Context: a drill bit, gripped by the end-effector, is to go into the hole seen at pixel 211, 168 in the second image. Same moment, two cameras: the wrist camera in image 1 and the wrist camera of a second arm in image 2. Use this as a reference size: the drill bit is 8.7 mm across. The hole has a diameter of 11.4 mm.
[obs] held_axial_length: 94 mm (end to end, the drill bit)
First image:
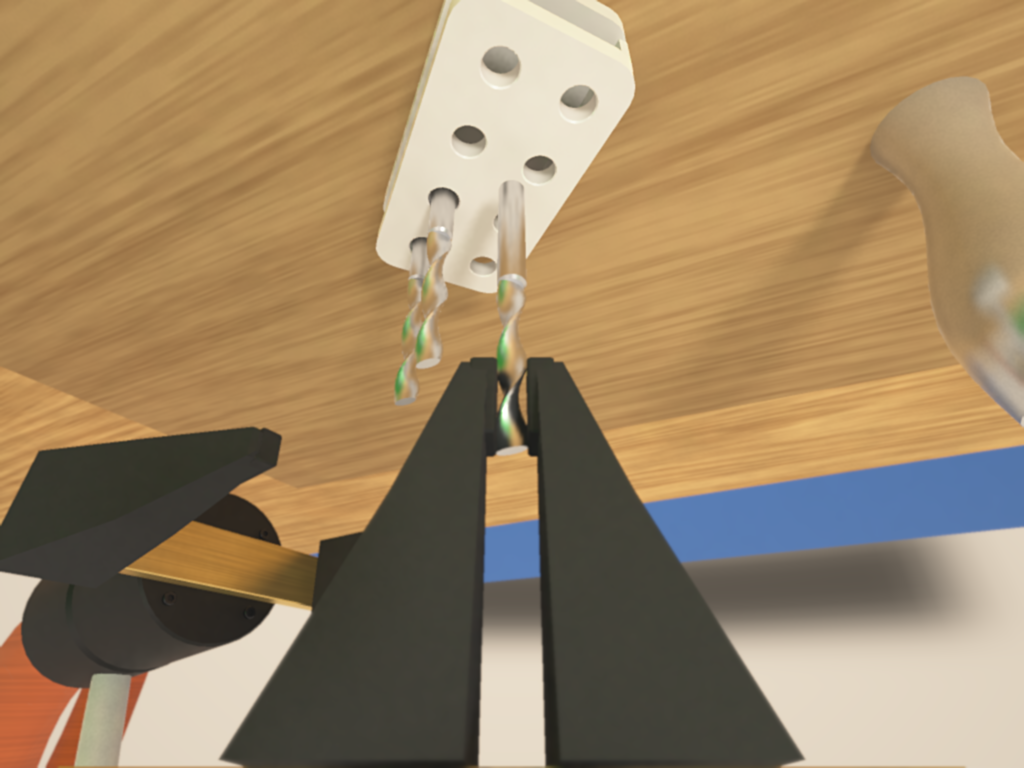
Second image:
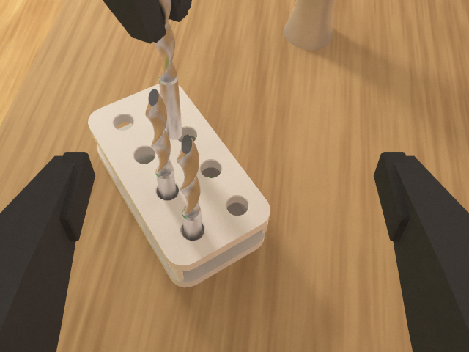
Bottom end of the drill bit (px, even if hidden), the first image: x=511, y=189
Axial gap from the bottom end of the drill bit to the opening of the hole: 10 mm
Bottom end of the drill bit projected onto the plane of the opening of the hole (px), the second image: x=175, y=145
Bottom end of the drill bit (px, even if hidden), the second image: x=174, y=134
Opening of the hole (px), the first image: x=508, y=223

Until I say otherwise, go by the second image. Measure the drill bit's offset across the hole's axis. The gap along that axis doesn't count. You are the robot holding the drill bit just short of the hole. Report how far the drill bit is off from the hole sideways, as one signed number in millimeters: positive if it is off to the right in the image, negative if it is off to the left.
-18 mm

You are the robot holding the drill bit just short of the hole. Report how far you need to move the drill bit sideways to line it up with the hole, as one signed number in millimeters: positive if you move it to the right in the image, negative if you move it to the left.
+18 mm
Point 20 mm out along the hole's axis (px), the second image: x=211, y=146

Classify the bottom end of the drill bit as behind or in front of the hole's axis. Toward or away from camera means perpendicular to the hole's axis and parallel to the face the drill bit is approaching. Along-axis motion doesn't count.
Behind

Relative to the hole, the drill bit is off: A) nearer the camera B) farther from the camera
B
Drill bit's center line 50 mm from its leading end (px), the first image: x=511, y=307
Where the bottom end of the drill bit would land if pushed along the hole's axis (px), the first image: x=511, y=169
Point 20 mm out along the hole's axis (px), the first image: x=508, y=262
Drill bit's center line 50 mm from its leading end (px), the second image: x=166, y=64

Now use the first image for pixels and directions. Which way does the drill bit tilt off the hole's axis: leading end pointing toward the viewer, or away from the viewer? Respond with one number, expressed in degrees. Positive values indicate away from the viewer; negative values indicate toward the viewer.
0.0
